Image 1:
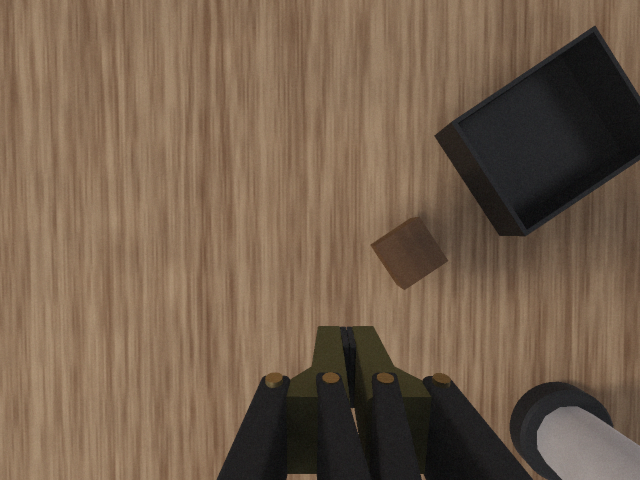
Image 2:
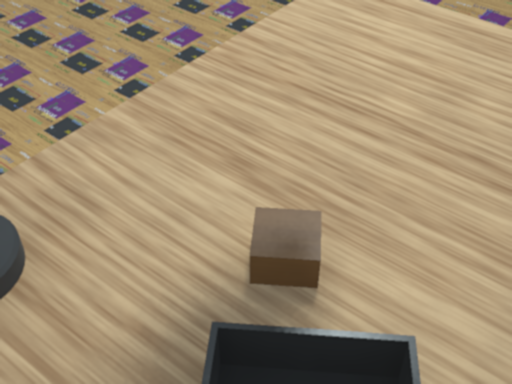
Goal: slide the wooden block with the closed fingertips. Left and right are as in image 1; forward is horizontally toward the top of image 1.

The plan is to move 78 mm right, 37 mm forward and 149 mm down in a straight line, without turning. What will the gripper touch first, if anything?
Nothing
